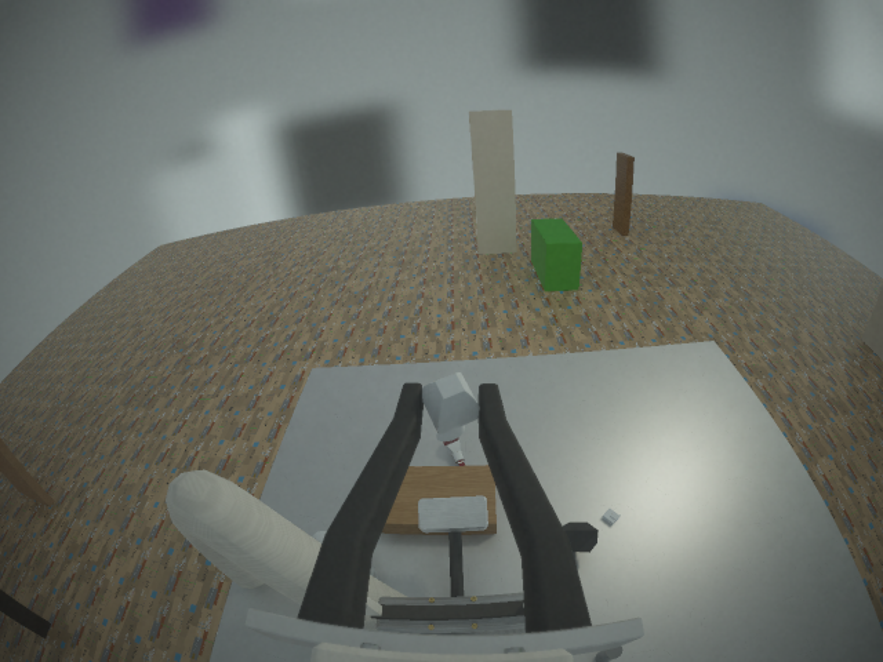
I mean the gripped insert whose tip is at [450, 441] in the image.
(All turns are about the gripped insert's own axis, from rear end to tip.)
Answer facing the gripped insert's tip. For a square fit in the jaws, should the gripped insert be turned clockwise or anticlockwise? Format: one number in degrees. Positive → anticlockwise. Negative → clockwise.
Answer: 25.3
